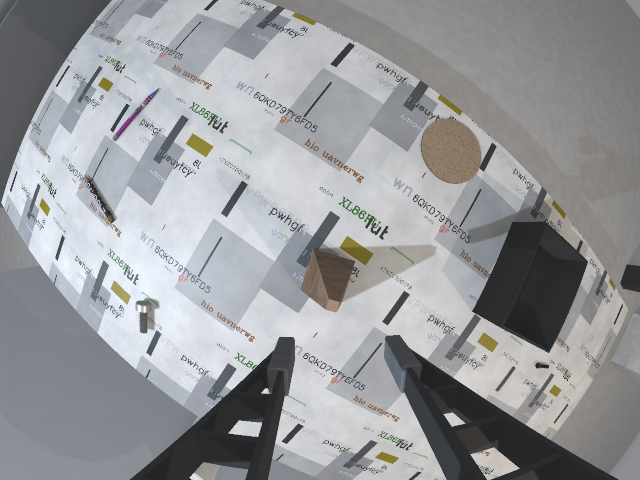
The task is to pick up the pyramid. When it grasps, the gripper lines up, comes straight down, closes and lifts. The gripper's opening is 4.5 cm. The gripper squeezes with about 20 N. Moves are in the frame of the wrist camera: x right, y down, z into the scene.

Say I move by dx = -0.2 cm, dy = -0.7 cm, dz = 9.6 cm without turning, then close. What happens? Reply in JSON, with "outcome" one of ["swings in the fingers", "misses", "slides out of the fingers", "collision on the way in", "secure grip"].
{"outcome": "secure grip"}

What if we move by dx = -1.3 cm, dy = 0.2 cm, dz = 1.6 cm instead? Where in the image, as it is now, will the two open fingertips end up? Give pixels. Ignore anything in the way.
[274, 340] and [354, 340]

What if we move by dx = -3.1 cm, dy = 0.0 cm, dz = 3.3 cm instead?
[250, 327] and [323, 329]

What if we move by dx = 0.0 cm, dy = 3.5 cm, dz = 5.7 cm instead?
[302, 364] and [364, 363]

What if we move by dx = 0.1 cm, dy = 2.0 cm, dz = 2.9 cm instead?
[301, 361] and [374, 360]
